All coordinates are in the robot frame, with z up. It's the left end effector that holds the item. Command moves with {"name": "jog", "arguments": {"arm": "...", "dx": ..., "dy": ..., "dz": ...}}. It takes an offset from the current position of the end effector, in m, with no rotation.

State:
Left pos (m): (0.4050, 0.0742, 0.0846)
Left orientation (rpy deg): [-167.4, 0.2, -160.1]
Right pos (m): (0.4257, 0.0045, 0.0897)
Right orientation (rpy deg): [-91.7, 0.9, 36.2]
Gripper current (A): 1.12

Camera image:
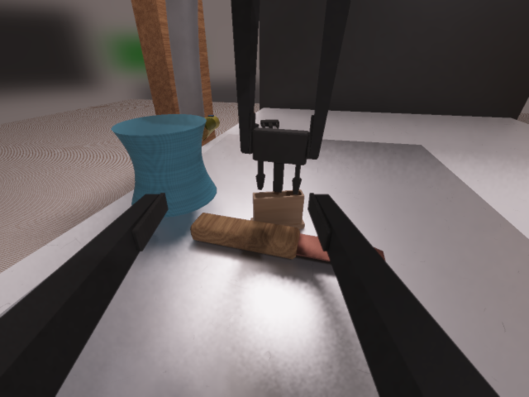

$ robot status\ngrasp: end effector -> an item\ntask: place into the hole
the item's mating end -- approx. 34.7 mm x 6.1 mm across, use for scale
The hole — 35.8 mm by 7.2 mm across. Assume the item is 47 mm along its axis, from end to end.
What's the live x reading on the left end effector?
0.4050
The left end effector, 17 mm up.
{"name": "jog", "arguments": {"arm": "left", "dx": 0.0000, "dy": 0.0000, "dz": 0.0170}}
